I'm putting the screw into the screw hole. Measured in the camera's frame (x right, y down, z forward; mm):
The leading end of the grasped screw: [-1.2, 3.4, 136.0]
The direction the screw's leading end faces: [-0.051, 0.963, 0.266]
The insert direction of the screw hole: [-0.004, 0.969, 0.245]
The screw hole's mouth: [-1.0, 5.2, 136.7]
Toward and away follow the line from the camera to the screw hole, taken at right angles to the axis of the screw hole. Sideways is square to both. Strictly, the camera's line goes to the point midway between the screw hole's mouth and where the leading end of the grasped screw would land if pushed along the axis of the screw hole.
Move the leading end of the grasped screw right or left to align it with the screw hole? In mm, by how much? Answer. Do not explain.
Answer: 0 mm
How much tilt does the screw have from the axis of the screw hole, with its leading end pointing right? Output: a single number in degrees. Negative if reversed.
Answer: -2.7
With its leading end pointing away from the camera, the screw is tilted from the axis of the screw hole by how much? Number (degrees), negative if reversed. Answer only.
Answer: 1.3
